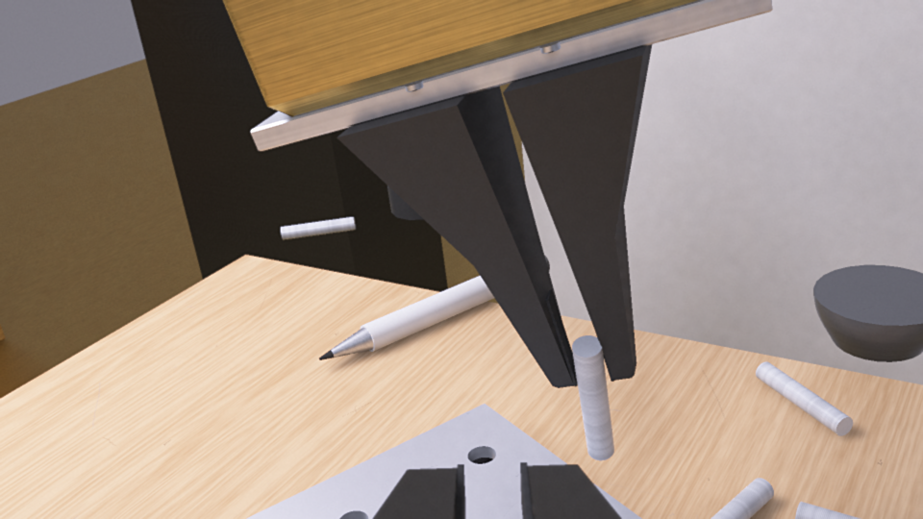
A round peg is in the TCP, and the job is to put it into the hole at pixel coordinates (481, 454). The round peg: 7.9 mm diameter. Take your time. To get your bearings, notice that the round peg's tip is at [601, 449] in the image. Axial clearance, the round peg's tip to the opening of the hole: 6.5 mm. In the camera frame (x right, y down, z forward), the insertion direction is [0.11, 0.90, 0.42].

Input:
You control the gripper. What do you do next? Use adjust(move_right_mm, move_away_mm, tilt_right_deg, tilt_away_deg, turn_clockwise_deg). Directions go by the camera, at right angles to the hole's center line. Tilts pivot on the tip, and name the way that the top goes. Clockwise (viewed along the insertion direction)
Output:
adjust(-36.0, 10.5, 4, 15, 0)
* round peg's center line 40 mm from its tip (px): [588, 358]
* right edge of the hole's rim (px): [496, 453]
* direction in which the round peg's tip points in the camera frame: [0.18, 0.74, 0.64]
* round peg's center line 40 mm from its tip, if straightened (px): [594, 332]
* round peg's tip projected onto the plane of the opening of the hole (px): [602, 467]
